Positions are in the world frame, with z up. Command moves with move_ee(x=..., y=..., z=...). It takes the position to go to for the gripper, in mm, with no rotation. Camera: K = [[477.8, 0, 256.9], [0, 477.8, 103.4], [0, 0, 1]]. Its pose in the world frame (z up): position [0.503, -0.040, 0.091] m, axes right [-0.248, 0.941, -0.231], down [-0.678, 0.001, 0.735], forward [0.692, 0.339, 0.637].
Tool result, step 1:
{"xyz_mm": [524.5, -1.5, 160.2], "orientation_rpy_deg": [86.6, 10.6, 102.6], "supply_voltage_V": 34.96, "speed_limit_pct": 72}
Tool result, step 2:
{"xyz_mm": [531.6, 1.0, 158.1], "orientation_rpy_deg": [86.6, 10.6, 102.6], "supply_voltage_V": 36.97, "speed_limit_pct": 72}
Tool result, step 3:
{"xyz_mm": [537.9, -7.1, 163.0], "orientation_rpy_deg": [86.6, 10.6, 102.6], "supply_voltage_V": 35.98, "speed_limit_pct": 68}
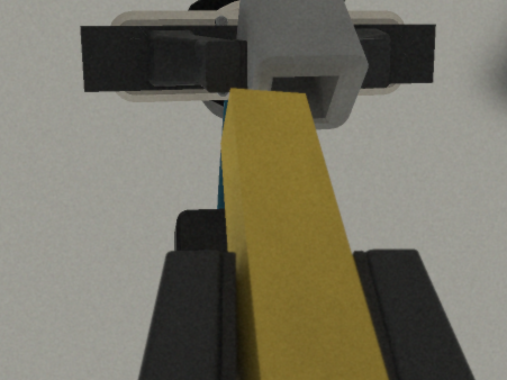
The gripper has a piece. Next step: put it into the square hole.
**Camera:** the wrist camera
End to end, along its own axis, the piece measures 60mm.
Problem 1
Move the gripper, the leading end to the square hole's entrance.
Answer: move_ee(x=550.2, y=9.1, z=168.7)
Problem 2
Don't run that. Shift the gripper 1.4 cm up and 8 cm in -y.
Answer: move_ee(x=537.9, y=-87.1, z=177.0)
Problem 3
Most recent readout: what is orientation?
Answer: [86.6, 10.6, 102.6]
